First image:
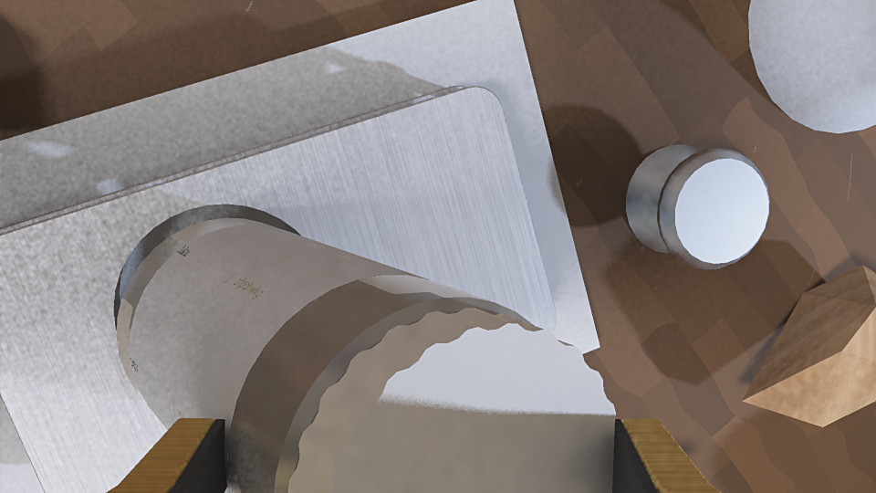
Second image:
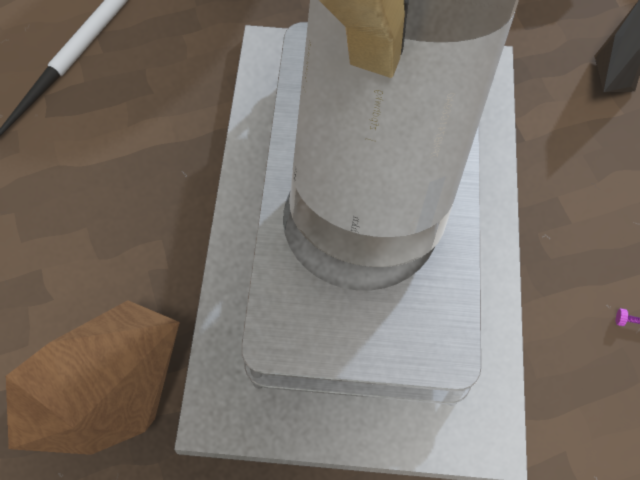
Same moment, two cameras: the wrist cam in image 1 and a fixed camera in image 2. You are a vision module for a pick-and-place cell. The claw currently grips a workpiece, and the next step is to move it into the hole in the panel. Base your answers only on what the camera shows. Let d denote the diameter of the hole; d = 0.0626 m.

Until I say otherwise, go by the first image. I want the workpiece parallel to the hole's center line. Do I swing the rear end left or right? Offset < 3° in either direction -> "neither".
left
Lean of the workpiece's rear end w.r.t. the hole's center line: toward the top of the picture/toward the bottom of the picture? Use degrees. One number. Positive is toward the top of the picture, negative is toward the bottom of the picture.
1
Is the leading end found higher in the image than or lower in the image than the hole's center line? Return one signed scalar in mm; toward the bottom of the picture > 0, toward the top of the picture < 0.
2
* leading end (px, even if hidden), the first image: [225, 322]
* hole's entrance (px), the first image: [225, 308]
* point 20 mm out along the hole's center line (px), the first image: [227, 326]
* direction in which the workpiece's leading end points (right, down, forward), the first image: [-0.52, -0.14, 0.84]
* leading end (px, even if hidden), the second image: [367, 210]
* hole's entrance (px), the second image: [361, 218]
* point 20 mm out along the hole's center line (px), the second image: [365, 193]
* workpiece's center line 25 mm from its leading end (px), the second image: [377, 162]
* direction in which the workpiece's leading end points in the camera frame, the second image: [-0.10, 0.67, 0.73]
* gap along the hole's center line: 8 mm
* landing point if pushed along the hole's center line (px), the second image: [365, 220]
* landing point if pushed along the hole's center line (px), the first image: [224, 314]
